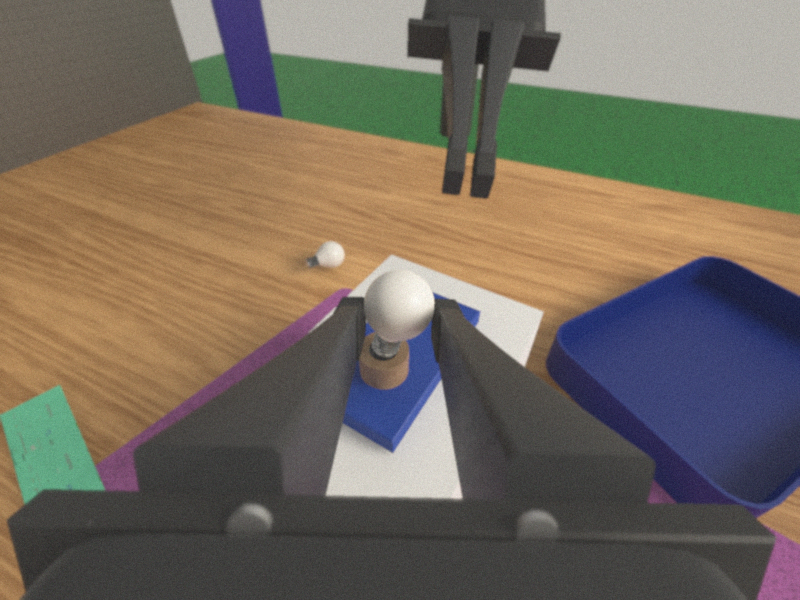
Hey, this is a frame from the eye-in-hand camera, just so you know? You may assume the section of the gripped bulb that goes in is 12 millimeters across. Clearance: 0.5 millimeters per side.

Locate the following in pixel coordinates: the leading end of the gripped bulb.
(385, 346)
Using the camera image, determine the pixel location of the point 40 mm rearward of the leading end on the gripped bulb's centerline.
(406, 283)
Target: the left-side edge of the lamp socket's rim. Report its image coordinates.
(368, 349)
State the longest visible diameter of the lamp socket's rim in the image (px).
29 px
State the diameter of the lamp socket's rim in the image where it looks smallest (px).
23 px
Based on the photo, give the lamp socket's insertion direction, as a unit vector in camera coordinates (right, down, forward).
[-0.01, 0.74, 0.67]
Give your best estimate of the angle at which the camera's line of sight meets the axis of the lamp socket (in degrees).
40°
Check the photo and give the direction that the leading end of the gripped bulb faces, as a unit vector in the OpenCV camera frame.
[-0.22, 0.67, 0.71]
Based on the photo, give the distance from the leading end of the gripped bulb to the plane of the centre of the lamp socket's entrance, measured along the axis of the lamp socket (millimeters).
2 mm
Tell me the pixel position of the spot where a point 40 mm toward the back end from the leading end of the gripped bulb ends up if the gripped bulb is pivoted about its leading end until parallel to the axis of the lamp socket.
(382, 276)
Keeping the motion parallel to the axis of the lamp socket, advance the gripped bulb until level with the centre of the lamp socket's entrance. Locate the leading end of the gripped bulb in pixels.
(385, 350)
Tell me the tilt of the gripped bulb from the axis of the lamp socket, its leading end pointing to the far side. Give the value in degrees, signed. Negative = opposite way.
5
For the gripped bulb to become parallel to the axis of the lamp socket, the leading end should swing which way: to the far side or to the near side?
near side
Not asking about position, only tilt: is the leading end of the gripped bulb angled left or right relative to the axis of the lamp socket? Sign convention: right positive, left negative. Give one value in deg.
-12
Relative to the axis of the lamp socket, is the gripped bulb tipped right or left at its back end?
right
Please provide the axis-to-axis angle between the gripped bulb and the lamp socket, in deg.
13°
